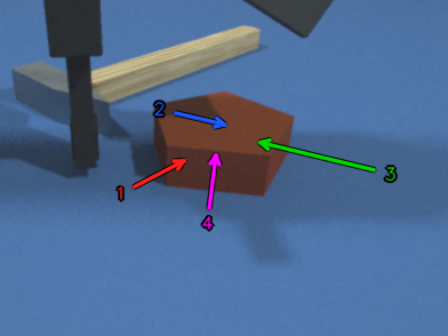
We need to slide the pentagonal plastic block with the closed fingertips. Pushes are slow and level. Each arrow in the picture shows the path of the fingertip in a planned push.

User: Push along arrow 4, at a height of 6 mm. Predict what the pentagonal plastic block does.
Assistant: It slides along with almost no turn.
